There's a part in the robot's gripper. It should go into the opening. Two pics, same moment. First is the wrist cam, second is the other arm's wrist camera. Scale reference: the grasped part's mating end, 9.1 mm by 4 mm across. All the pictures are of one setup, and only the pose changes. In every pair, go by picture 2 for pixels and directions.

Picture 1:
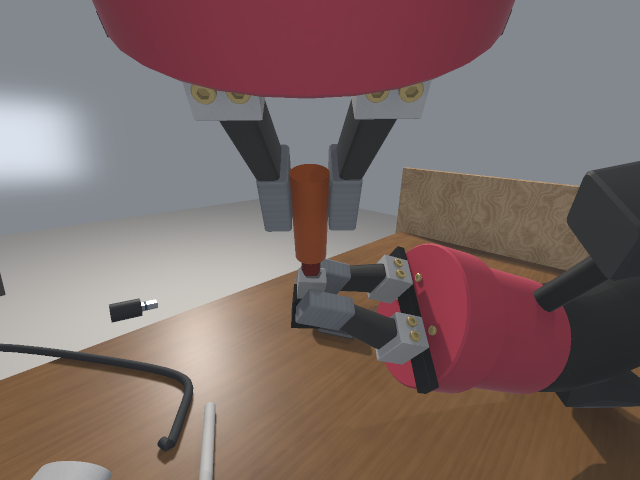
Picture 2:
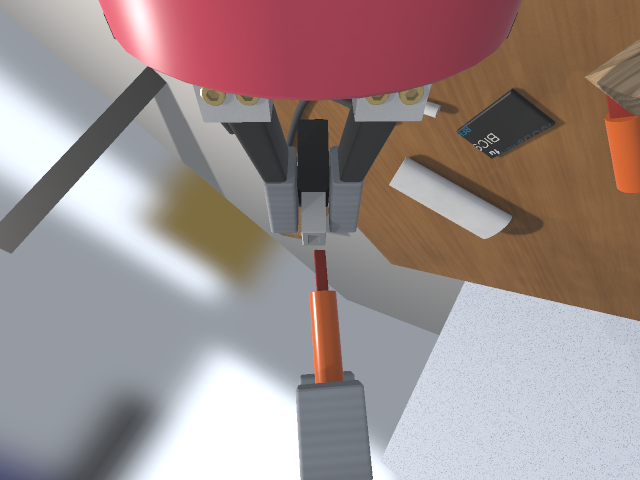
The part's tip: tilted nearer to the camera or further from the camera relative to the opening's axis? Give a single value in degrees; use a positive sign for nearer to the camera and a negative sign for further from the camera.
6
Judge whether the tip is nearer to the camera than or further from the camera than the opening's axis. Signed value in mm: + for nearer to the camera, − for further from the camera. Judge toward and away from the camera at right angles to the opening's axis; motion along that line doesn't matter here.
-1
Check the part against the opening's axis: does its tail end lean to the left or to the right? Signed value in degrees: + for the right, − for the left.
4
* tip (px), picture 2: (319, 252)
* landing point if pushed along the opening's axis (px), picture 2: (319, 240)
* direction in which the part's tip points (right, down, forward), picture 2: [-0.07, -0.97, 0.24]

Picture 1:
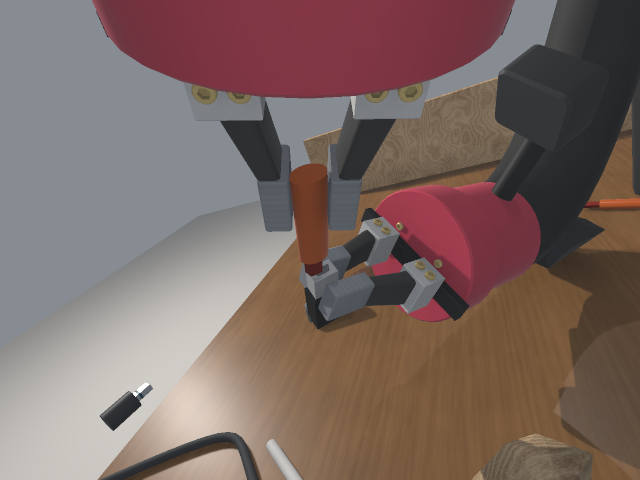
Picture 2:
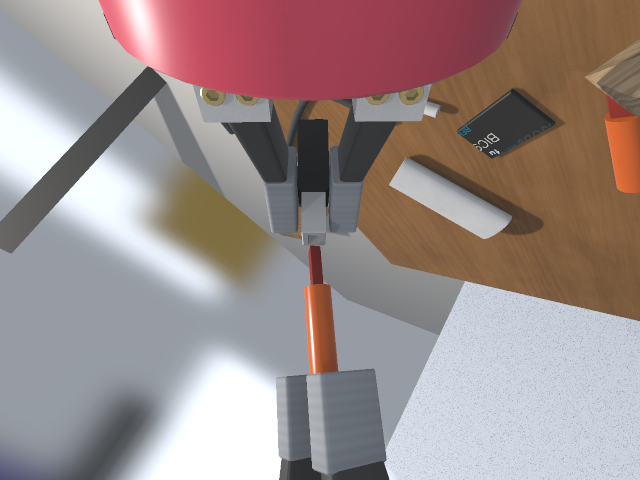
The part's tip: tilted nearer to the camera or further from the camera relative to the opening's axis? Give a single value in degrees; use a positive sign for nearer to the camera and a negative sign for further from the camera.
1
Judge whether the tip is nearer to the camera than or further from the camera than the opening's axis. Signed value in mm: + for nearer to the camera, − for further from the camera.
-4
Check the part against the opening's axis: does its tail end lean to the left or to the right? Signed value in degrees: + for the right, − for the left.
4
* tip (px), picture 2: (314, 249)
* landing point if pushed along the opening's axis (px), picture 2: (314, 242)
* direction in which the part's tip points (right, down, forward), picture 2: [-0.08, -0.94, 0.33]

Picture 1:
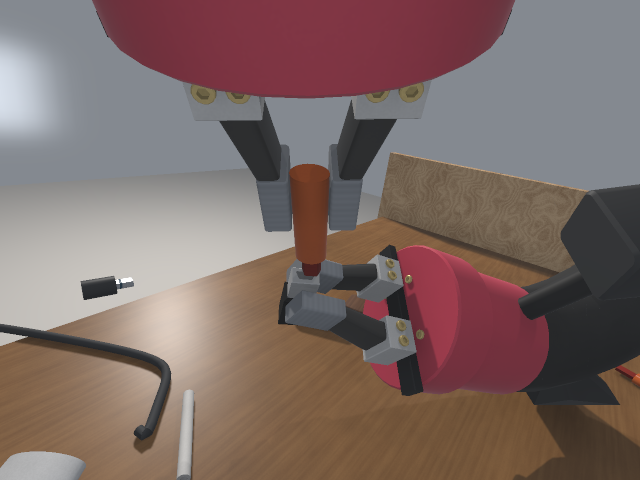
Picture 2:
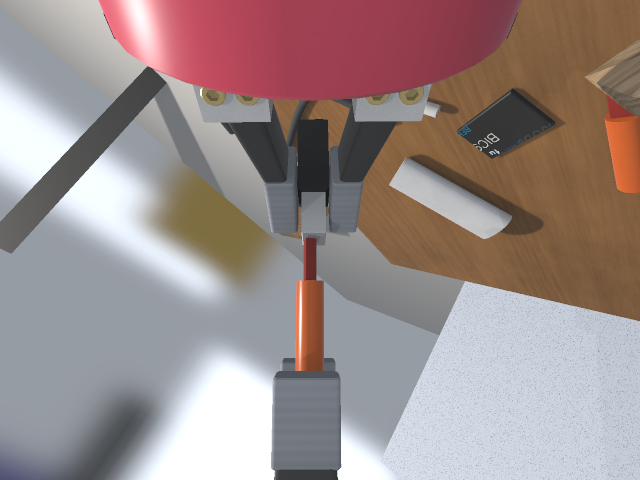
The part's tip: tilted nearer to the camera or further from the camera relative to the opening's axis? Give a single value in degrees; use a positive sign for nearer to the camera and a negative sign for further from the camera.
11
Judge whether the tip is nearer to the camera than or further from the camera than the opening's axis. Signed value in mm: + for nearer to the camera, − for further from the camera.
2
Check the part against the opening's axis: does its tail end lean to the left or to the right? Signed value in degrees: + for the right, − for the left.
-1
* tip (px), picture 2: (310, 239)
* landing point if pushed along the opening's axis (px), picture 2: (310, 237)
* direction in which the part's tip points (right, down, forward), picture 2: [0.00, -0.99, 0.16]
